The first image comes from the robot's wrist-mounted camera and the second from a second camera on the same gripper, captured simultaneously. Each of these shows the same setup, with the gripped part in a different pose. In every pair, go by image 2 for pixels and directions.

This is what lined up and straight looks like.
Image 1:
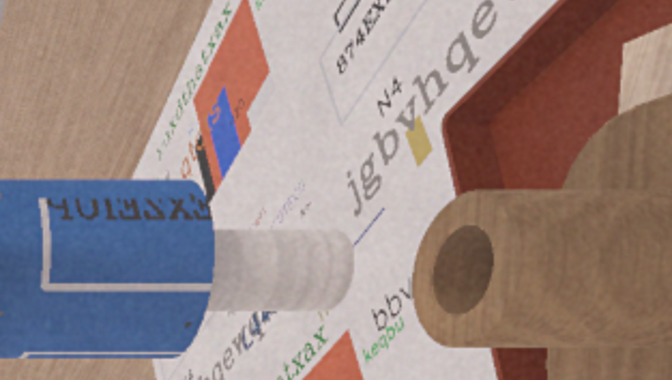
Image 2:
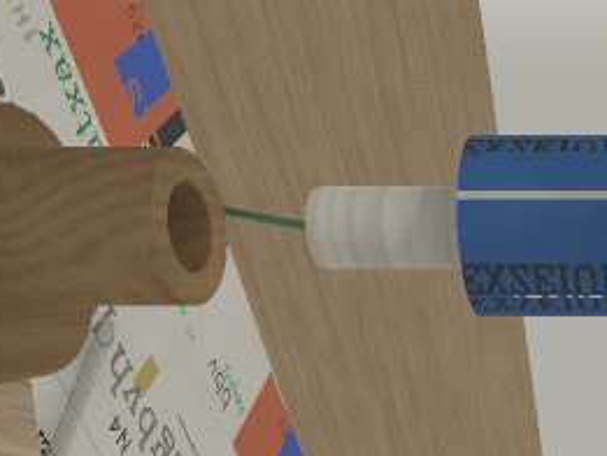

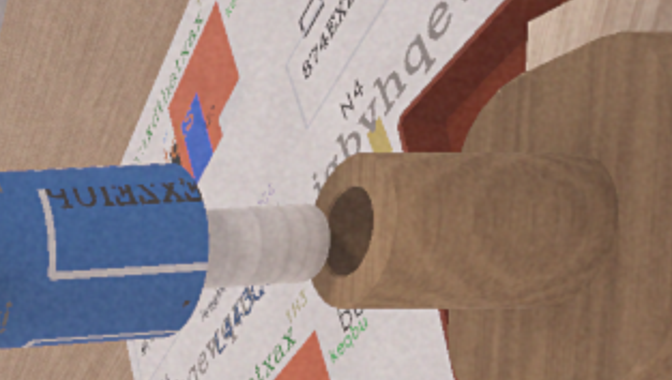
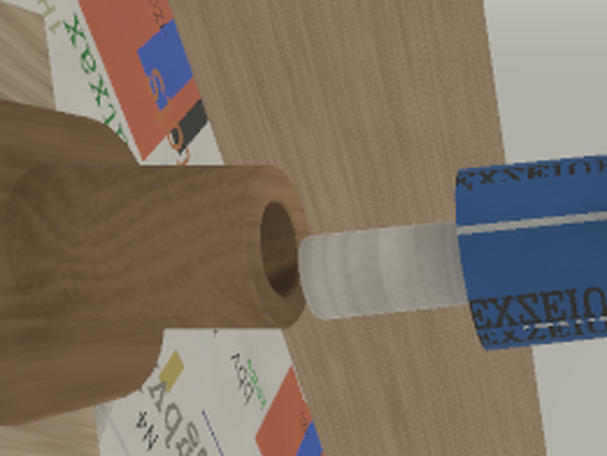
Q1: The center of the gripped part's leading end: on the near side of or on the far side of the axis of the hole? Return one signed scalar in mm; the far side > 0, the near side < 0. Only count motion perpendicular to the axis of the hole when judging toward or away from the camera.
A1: 0.9

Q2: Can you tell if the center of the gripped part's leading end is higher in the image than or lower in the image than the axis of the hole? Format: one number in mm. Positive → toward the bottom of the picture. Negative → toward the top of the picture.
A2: 3.6

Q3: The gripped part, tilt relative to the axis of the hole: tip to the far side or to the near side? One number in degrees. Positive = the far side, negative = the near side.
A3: -4

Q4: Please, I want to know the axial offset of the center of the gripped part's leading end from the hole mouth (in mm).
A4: 3.3

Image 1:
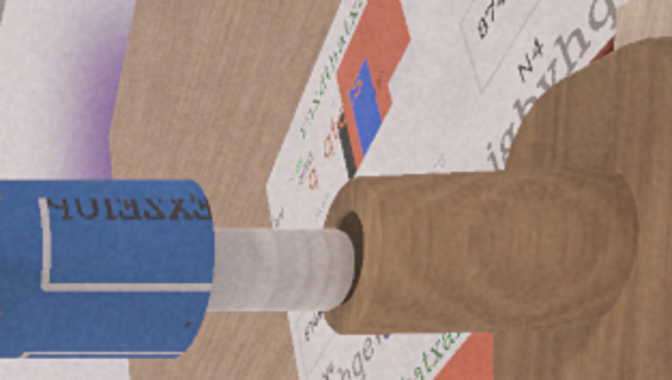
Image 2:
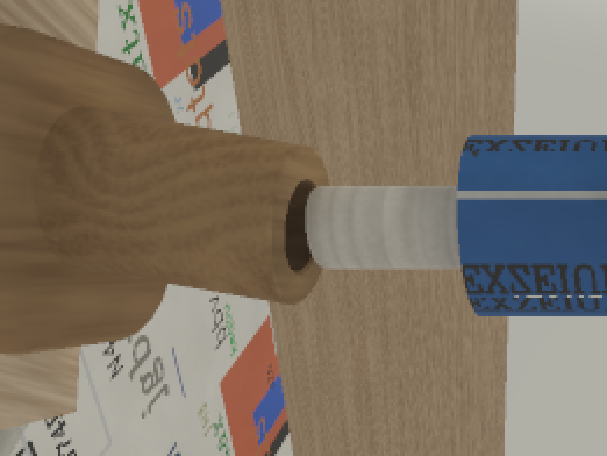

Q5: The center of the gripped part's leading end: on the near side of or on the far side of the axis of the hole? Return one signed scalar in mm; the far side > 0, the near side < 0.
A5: 1.6

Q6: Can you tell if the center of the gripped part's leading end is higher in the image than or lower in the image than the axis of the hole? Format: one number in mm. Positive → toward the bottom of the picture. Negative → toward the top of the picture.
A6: -0.3

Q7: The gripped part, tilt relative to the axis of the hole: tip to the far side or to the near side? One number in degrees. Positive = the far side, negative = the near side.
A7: 1

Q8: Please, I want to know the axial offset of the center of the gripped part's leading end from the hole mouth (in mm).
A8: 1.5

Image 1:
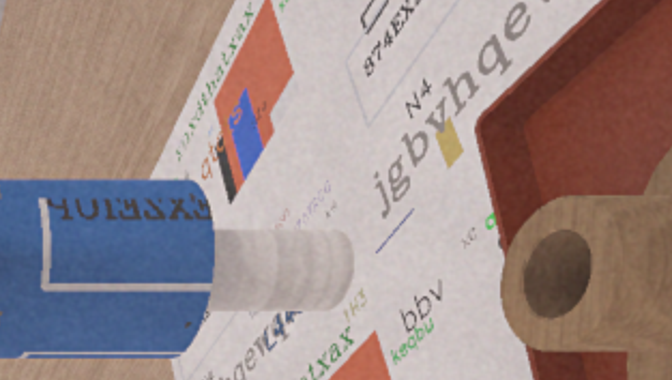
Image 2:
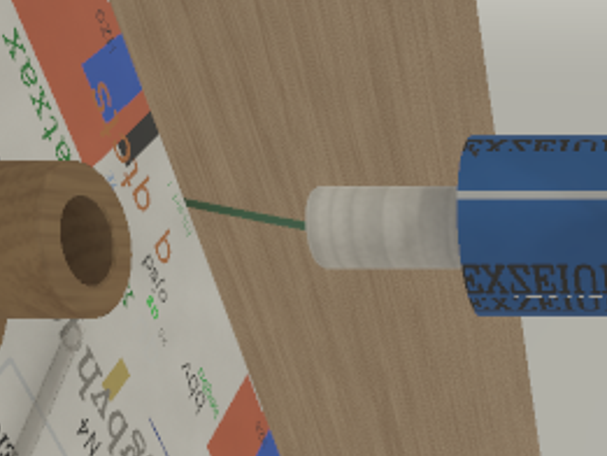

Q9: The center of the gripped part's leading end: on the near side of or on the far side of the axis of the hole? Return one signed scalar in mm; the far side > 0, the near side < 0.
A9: -0.2

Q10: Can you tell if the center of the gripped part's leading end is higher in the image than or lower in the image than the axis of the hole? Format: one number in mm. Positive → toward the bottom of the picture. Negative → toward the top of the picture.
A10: -1.6

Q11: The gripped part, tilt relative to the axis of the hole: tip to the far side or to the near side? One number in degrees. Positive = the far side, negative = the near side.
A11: 0

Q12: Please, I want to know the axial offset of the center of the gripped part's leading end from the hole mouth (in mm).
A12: 29.8
